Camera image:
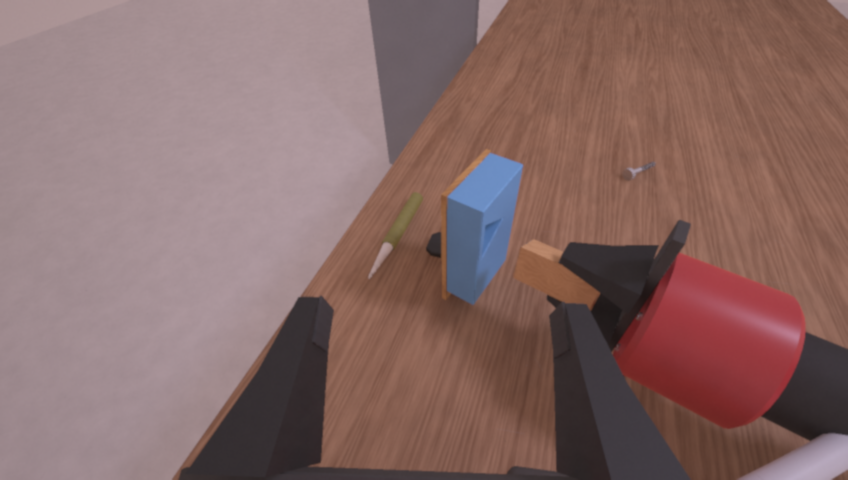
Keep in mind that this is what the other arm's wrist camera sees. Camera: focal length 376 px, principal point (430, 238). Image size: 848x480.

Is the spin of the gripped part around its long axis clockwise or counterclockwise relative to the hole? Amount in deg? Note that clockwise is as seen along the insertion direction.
3° clockwise

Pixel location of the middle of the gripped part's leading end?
(521, 254)

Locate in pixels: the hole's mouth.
(490, 234)

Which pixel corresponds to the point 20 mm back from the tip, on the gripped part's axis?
(548, 266)

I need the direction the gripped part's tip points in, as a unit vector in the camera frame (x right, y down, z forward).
[-0.83, -0.40, 0.39]

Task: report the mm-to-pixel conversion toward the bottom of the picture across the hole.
1.4

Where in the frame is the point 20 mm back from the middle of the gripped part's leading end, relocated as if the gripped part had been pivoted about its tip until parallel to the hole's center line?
(548, 266)

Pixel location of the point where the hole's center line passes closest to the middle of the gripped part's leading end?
(523, 249)

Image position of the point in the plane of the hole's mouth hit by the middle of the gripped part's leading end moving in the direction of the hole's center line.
(489, 239)
